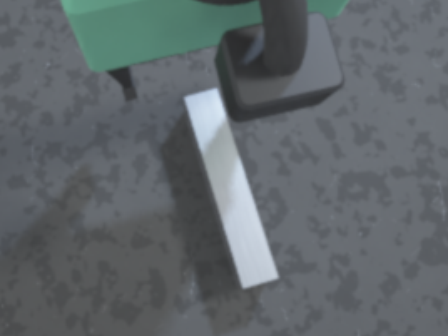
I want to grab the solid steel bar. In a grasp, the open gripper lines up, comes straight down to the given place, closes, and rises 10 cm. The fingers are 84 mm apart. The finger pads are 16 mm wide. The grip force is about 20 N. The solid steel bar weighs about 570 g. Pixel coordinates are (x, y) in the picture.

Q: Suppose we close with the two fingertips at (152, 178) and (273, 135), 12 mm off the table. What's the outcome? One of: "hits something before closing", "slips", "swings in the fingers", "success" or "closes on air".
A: success
